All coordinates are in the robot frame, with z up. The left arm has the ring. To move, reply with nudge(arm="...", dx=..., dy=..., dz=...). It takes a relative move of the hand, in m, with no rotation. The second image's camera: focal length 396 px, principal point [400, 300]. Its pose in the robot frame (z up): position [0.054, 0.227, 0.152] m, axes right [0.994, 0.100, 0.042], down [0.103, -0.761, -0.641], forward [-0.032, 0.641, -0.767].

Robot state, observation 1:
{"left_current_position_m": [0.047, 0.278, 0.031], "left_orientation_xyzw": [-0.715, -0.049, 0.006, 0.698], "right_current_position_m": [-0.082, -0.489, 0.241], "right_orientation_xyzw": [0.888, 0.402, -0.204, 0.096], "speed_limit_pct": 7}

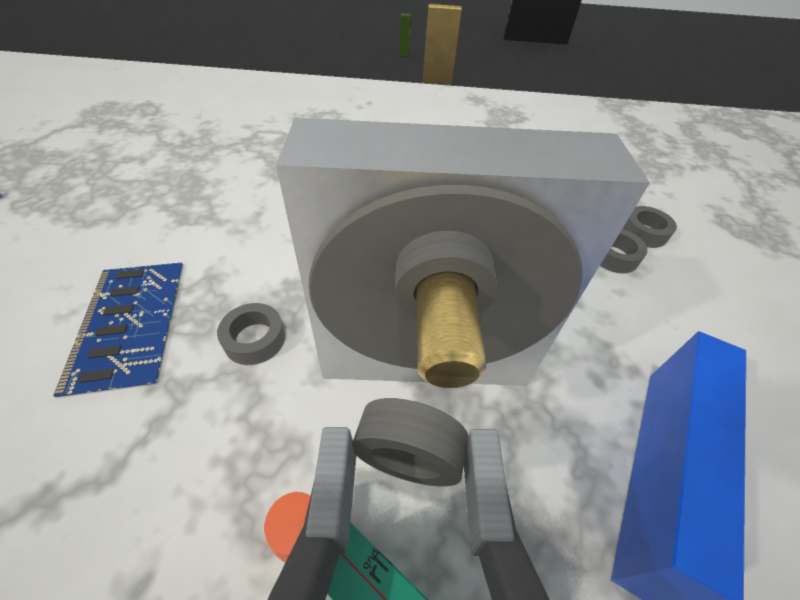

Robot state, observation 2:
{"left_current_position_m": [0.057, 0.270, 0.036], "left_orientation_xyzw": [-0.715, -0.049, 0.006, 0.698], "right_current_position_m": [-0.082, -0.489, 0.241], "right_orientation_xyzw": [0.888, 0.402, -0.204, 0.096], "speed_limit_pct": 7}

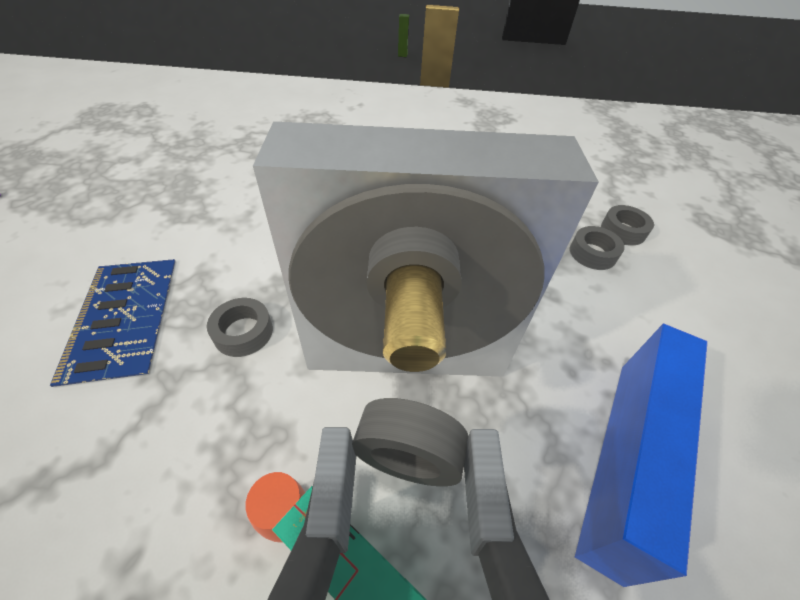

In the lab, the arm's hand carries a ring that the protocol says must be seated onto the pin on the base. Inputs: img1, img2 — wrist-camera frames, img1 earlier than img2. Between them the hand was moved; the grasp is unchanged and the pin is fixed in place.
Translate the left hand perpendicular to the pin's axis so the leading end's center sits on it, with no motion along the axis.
nudge(arm="left", dx=-0.001, dy=0.000, dz=0.015)

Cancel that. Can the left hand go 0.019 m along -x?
nudge(arm="left", dx=-0.019, dy=0.000, dz=0.000)
